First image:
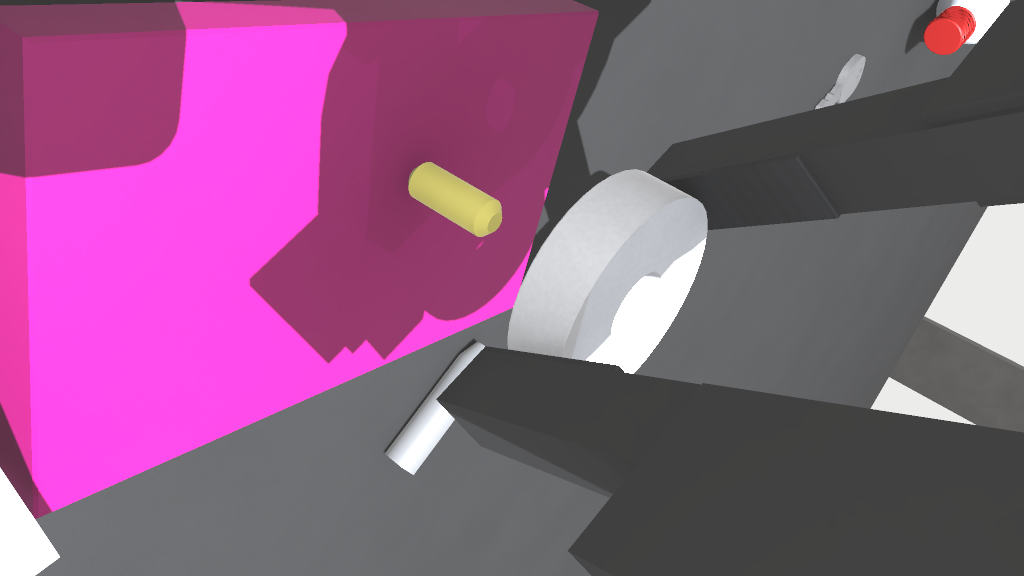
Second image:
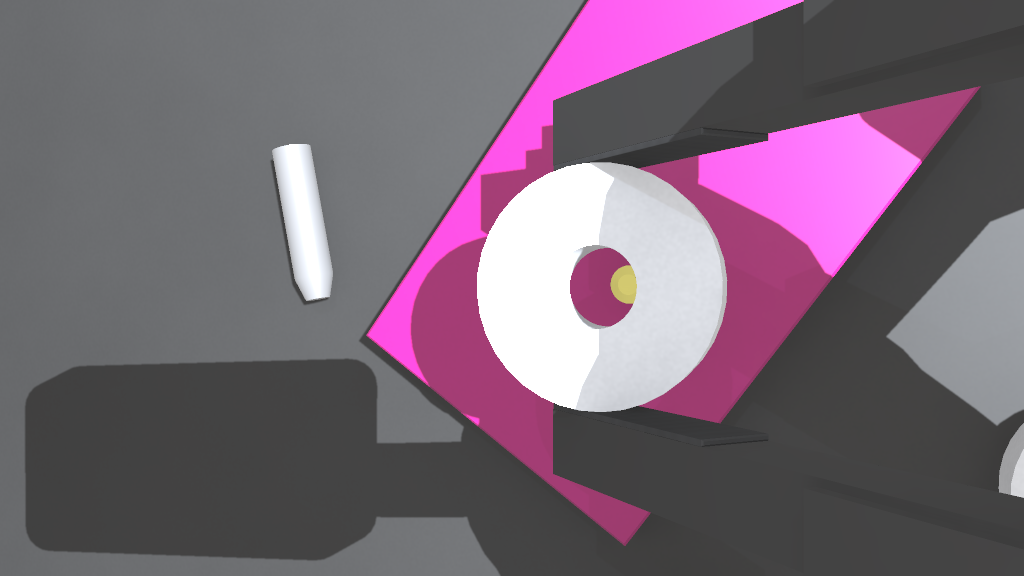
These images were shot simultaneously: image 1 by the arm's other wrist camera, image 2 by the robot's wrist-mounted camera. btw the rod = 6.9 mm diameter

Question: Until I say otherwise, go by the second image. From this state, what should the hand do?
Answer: It's lined up and straight, so slide it straight on.
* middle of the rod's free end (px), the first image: x=494, y=222
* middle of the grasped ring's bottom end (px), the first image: x=585, y=276
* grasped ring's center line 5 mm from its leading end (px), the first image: x=611, y=292
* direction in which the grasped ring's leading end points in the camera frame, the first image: [-0.74, -0.49, 0.46]
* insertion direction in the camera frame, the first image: [-0.76, -0.47, 0.45]
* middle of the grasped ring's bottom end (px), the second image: x=607, y=287
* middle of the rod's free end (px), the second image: x=628, y=284
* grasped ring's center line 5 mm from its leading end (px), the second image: x=601, y=287
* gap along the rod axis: 19 mm
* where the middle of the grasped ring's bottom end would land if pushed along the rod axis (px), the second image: x=628, y=284
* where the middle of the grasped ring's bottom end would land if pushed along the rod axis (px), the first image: x=494, y=222
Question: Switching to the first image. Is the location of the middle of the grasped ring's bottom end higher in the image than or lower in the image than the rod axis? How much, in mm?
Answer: 0 mm
